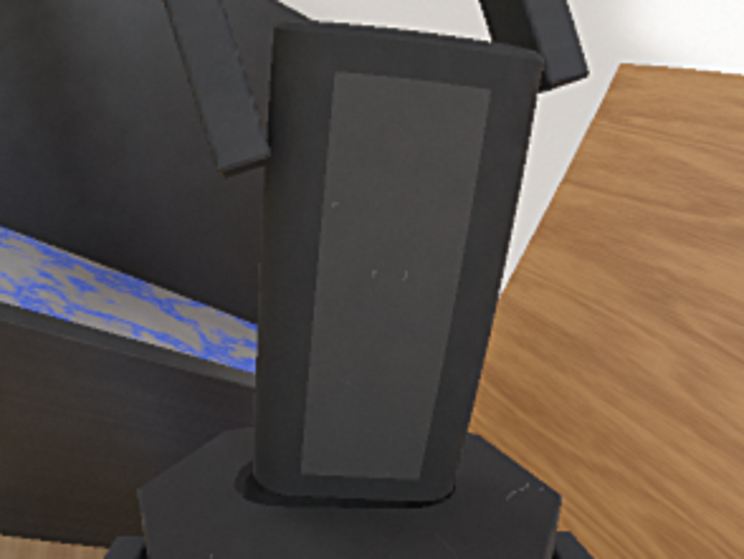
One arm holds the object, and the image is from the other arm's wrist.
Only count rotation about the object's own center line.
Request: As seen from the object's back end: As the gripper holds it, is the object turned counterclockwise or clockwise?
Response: clockwise
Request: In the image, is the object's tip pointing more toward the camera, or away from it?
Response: away
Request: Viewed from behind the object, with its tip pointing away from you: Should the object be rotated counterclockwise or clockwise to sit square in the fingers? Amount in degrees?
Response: 10.4 degrees counterclockwise
